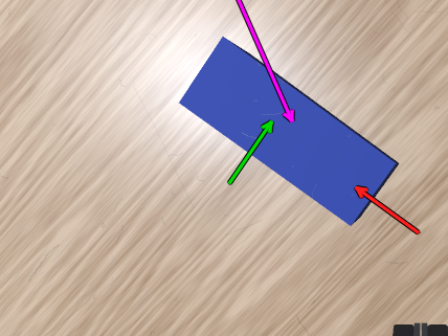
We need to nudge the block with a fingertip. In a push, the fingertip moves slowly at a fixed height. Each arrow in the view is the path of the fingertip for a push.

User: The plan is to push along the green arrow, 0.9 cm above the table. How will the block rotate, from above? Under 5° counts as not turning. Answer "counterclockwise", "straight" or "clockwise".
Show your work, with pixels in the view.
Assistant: The push goes from [229, 182] to [271, 122].
In the view, it goes mostly up.
The center of mass is at [298, 135].
The push's line passes left of the center of mass.
Pushing up, left of the center of mass, turns it clockwise.
Answer: clockwise
